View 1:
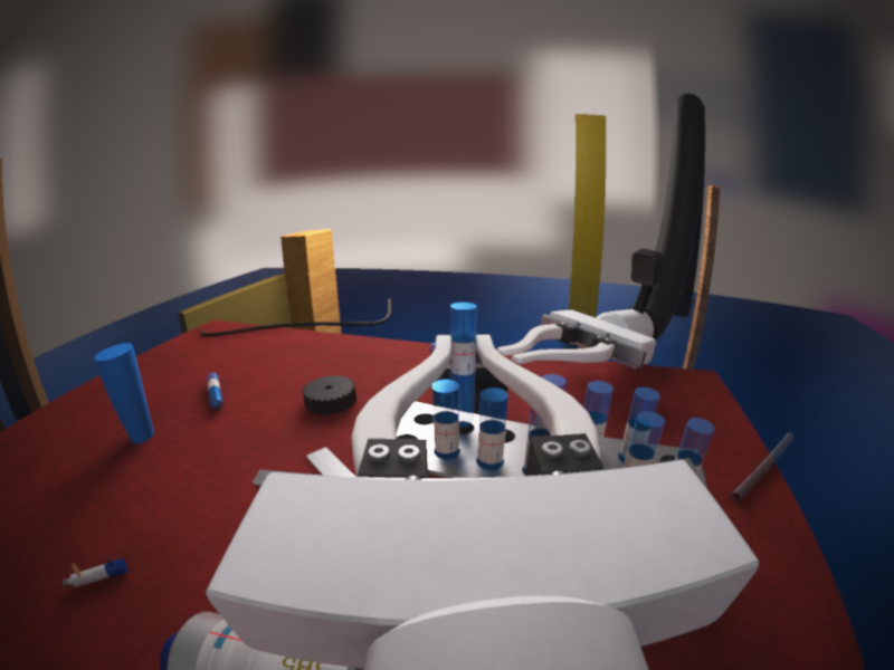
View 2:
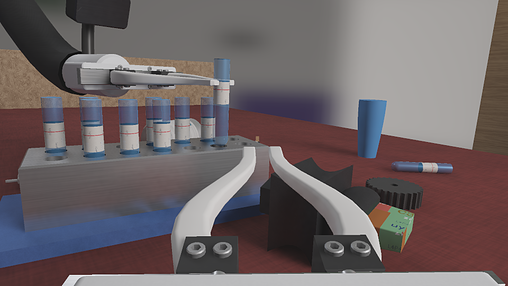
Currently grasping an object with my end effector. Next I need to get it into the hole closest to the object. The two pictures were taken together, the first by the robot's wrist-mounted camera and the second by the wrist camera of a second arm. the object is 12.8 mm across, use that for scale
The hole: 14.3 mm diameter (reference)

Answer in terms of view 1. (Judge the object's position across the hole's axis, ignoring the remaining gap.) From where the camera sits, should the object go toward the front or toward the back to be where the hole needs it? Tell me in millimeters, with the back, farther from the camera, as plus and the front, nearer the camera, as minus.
-1.7 mm
